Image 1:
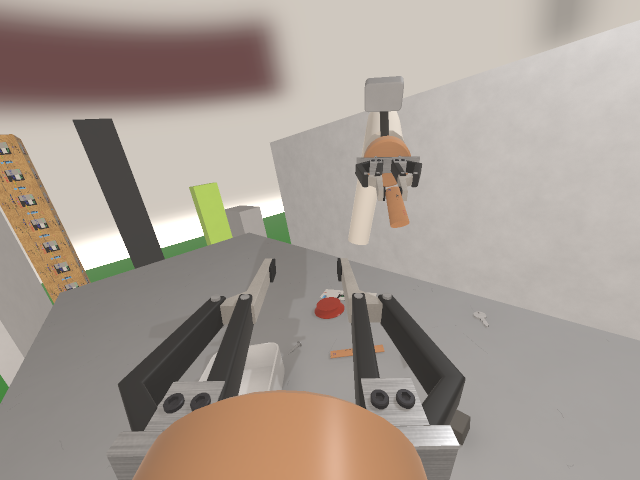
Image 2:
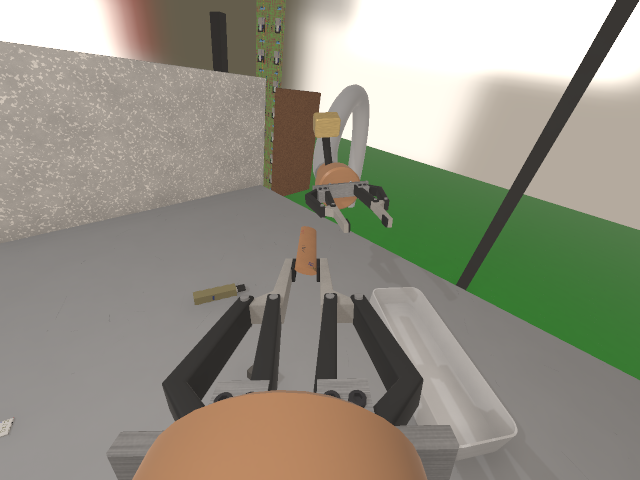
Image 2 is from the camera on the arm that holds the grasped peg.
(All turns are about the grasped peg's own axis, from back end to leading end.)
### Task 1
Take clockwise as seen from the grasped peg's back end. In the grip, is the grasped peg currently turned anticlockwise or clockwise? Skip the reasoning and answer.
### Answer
clockwise
